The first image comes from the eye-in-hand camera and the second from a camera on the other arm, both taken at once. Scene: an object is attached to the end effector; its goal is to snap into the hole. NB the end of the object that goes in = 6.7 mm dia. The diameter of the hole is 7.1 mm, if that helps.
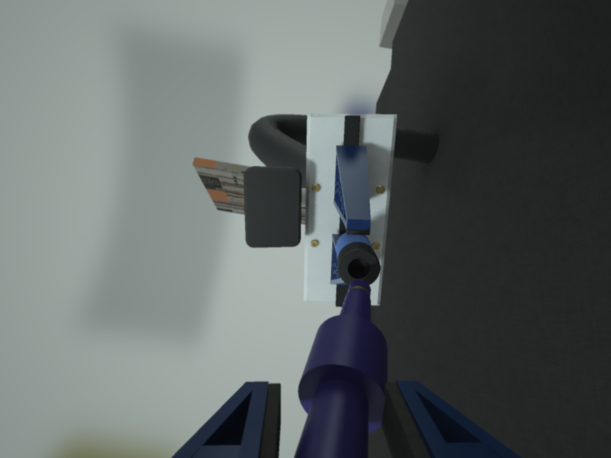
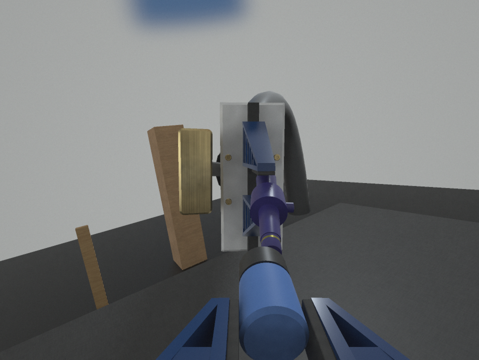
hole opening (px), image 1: (359, 268)
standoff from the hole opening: 7 mm
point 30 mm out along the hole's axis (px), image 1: (373, 319)
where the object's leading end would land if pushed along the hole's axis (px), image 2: (274, 266)
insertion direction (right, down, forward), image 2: [0.00, 0.21, -0.98]
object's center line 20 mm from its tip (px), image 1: (352, 330)
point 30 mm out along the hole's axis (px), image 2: (255, 225)
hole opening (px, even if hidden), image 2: (262, 267)
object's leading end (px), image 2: (271, 253)
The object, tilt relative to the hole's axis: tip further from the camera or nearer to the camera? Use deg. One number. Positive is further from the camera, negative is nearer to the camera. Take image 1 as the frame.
-1
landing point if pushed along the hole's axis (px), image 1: (357, 279)
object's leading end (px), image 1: (359, 288)
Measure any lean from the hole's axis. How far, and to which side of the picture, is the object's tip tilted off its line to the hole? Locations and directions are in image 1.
11° to the right
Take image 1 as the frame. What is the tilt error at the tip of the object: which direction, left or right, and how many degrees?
Right, 11°
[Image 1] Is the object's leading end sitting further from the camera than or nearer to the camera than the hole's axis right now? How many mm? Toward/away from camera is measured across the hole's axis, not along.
3 mm further
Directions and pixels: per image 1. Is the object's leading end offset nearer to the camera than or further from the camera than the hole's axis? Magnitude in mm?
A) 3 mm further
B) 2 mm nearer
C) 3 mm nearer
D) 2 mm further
A
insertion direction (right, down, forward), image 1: [0.07, -0.25, 0.97]
